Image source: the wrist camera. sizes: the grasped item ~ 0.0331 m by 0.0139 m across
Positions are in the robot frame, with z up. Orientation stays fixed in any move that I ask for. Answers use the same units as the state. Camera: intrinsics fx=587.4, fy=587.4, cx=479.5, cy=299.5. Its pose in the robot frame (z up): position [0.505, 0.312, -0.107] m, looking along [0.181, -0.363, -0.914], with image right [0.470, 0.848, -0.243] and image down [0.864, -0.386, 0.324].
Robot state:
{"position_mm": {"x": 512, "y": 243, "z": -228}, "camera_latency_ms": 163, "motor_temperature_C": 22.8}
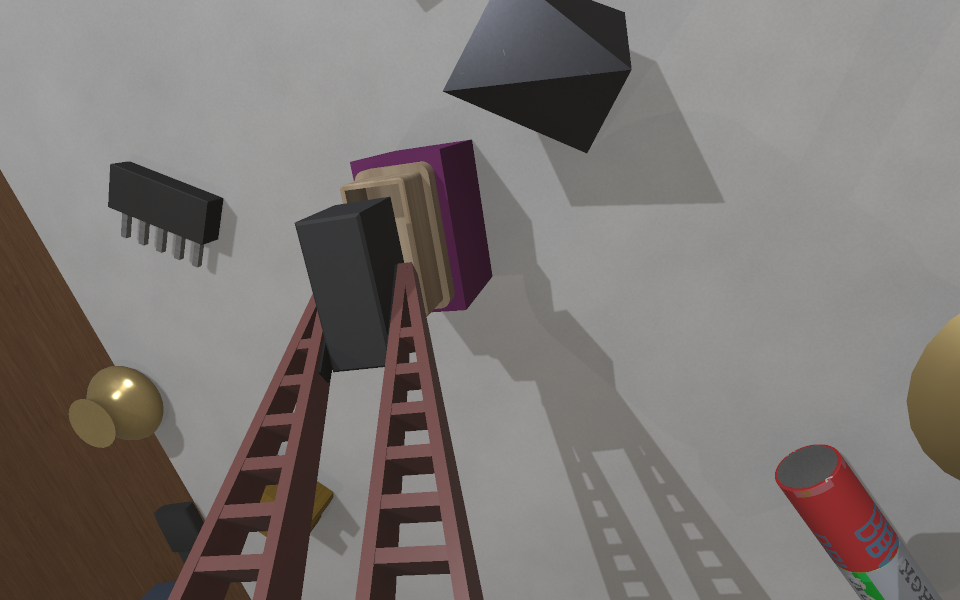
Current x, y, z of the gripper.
{"x": 512, "y": 243, "z": -228}

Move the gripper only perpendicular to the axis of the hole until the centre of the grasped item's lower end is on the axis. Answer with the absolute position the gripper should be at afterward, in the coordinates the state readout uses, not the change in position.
{"x": 510, "y": 242, "z": -228}
